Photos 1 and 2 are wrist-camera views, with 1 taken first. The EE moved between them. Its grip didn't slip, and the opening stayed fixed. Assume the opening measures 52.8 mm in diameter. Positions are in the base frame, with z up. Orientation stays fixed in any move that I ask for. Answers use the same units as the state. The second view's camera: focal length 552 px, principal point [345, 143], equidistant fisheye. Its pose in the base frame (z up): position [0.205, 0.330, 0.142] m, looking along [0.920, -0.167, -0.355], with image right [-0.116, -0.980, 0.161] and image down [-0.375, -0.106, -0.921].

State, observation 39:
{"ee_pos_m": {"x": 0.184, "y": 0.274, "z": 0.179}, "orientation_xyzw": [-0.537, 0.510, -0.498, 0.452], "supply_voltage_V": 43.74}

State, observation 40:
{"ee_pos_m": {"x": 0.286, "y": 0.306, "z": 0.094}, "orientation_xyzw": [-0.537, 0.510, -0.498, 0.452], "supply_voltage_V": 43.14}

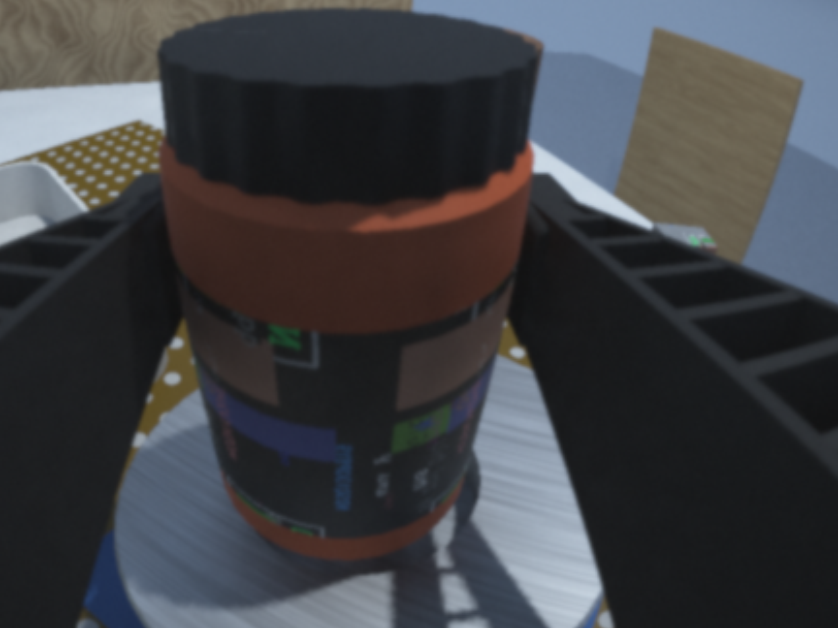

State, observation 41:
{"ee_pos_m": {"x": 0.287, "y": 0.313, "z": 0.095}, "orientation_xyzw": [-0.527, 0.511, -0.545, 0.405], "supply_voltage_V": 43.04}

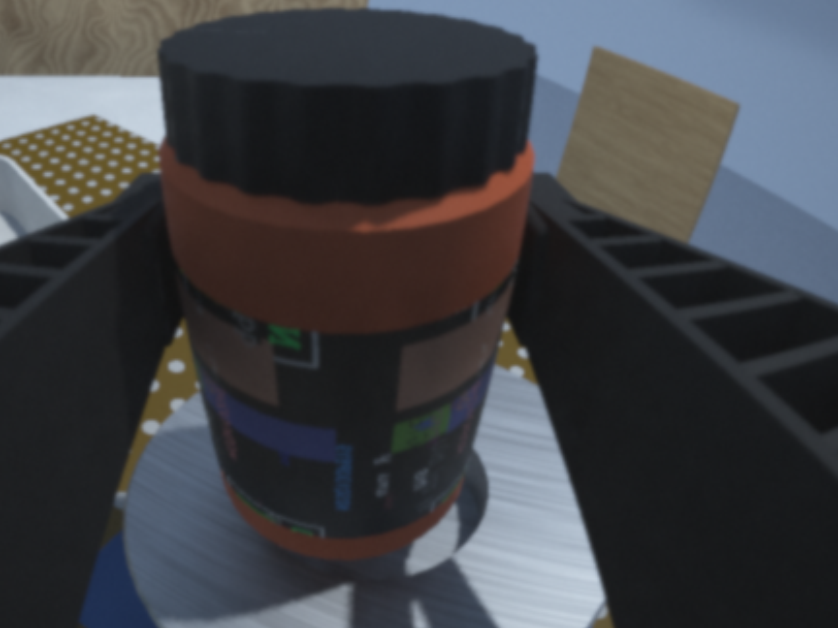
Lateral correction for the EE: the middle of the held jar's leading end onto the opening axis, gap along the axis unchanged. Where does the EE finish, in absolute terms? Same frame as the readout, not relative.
{"x": 0.287, "y": 0.307, "z": 0.096}
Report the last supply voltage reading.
43.04 V
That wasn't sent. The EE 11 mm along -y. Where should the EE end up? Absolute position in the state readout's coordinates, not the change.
{"x": 0.287, "y": 0.302, "z": 0.095}
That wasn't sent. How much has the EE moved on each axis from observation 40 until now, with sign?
{"x": 0.001, "y": 0.007, "z": 0.001}
